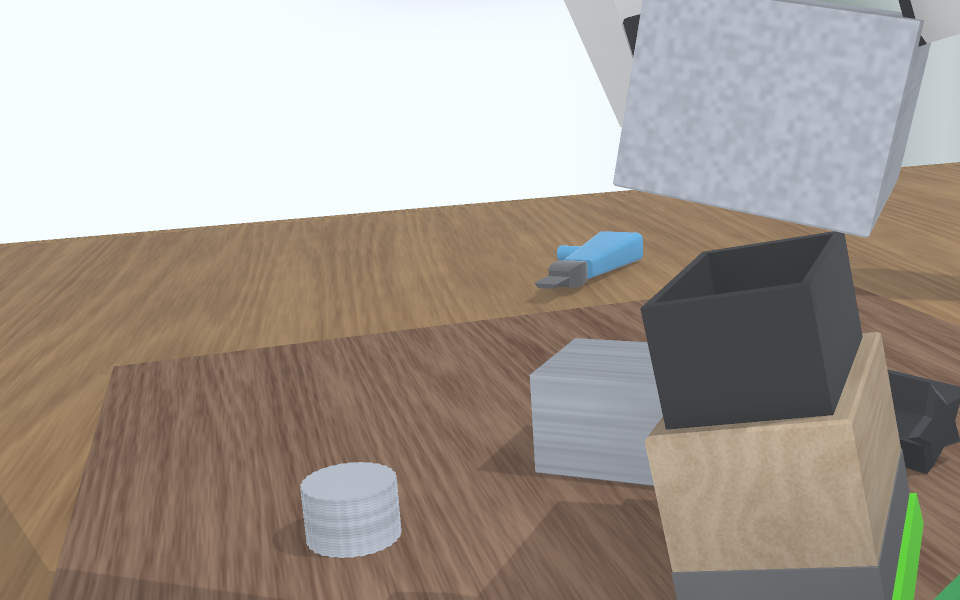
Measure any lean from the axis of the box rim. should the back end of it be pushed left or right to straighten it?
left

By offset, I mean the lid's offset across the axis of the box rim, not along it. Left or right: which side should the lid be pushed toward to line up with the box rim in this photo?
left

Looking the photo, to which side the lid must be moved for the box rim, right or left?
Left

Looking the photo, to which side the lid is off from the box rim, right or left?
Right

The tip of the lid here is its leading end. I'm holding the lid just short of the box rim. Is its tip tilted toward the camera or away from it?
Away from the camera.

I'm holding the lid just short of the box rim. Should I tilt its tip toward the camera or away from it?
Toward the camera.

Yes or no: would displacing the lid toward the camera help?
No

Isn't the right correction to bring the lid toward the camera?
No
